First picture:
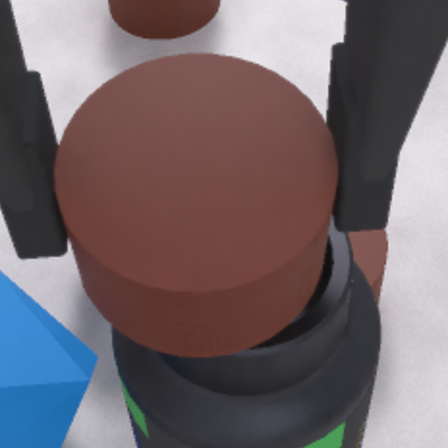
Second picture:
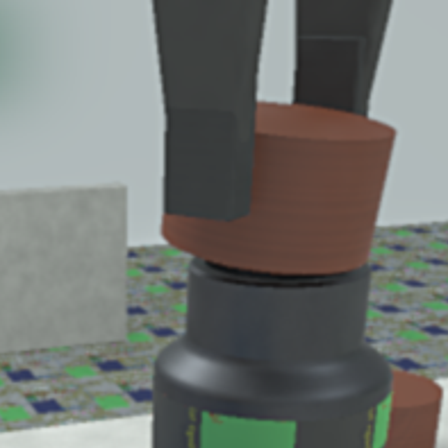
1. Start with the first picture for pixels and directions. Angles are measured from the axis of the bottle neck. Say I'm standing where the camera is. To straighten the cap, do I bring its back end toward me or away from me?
Away

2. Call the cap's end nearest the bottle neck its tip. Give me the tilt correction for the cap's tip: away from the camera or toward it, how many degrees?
Toward the camera, 6°

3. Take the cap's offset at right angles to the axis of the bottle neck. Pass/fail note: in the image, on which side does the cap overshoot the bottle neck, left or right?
Left

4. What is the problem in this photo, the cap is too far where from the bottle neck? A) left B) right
A
